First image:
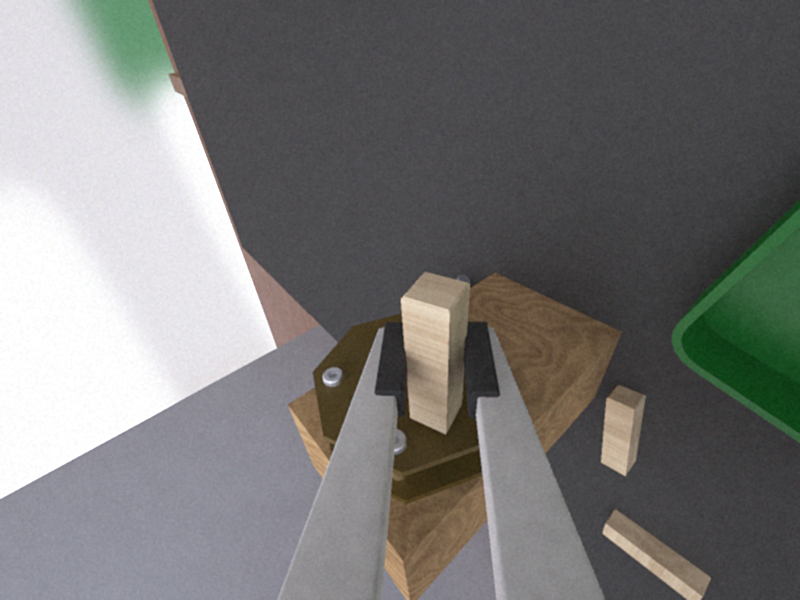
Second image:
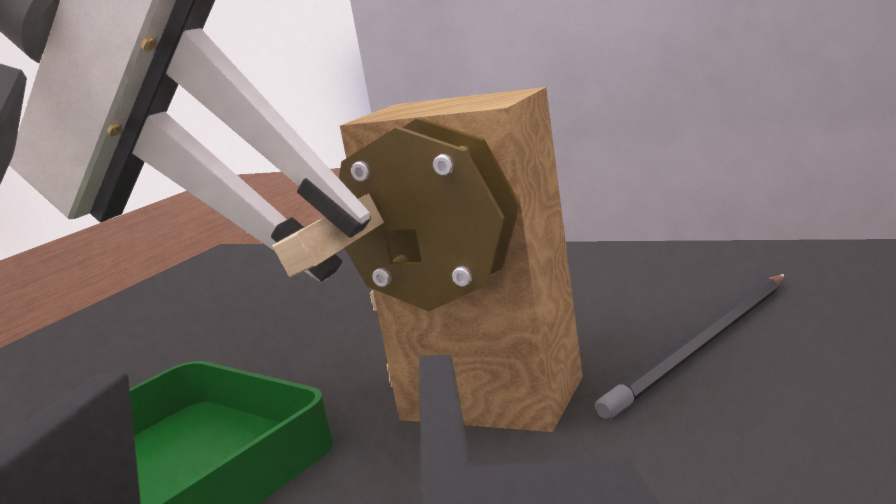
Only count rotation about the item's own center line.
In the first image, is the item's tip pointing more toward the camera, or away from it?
Away

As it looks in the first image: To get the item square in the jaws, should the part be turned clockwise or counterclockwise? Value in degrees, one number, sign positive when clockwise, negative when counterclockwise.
-26
